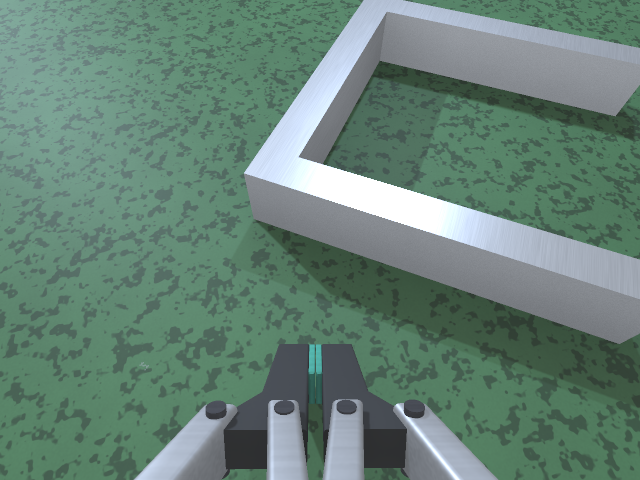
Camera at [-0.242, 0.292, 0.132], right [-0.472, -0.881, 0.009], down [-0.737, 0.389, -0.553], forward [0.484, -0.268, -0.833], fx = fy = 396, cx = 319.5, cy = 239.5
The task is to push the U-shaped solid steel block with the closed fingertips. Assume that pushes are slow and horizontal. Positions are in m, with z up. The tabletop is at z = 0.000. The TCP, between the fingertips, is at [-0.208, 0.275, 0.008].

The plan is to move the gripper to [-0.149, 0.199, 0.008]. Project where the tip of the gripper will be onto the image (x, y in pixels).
[404, 156]

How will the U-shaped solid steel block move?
It slides along with almost no turn.
